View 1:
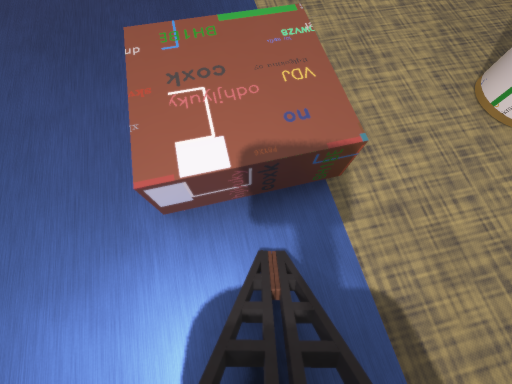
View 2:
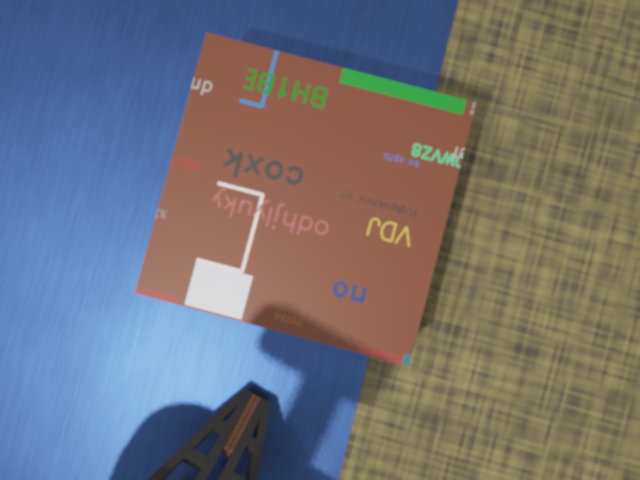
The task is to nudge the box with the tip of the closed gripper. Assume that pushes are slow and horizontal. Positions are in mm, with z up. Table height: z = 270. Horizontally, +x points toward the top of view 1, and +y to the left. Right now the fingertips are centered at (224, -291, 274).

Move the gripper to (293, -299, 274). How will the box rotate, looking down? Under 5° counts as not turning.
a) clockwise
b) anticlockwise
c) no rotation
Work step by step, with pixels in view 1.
The push goes from (271, 255) to (282, 138).
In view 1, it goes mostly up.
The center of mass is at (235, 103). Projected to the push's height, it's at (236, 119).
The push's line passes right of the center of mass.
Pushing up, right of the center of mass, turns it counterclockwise.
Answer: b
